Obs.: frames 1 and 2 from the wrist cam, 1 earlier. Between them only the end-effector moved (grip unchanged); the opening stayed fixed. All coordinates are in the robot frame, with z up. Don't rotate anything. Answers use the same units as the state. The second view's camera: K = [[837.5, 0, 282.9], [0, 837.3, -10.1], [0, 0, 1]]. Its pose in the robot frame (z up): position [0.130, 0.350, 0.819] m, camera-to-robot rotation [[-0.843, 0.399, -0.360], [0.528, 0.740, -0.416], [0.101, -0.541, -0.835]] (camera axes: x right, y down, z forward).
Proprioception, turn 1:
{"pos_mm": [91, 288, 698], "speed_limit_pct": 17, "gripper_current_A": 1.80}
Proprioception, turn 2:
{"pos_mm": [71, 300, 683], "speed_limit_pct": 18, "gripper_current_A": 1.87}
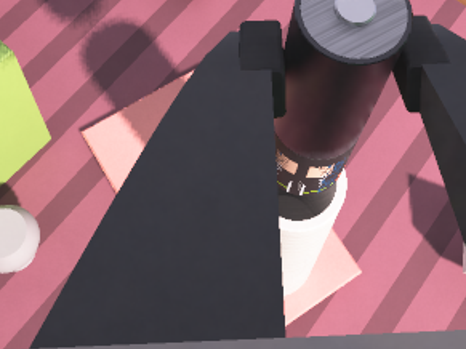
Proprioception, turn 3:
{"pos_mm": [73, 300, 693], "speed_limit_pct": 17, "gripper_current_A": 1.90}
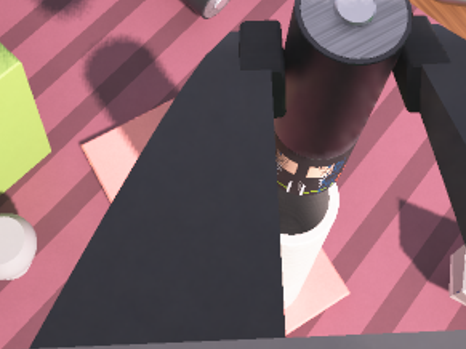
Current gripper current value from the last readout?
1.90 A

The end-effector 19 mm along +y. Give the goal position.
[73, 319, 693]

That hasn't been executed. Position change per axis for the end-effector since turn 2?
[2, 0, 10]

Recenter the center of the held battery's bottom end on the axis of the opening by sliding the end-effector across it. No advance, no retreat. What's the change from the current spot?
[-1, -1, 0]
